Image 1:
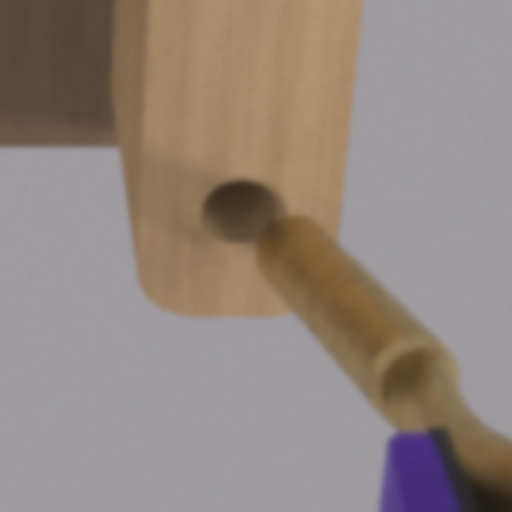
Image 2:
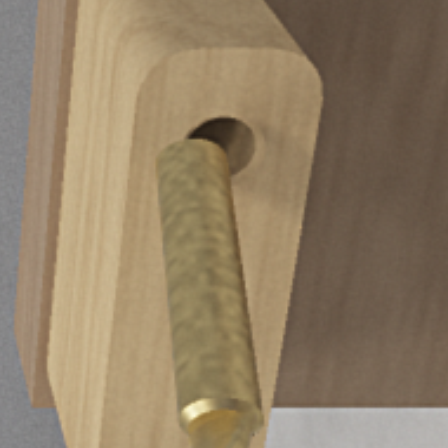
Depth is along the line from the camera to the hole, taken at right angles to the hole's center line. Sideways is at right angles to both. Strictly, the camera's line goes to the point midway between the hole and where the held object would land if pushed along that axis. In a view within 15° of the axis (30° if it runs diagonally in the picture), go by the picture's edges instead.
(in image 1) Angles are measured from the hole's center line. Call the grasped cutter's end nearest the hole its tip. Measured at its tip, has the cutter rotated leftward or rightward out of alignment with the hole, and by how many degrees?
Leftward, 11°
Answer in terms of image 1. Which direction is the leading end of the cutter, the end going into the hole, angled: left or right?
left
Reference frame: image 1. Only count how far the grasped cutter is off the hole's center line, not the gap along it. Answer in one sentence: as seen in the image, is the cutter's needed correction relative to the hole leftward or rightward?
Its needed correction is leftward.
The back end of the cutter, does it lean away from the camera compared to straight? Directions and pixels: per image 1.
No
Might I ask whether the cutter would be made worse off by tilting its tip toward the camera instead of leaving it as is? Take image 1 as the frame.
No
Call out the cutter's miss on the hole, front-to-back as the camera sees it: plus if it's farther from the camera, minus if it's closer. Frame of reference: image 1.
+2.4 mm
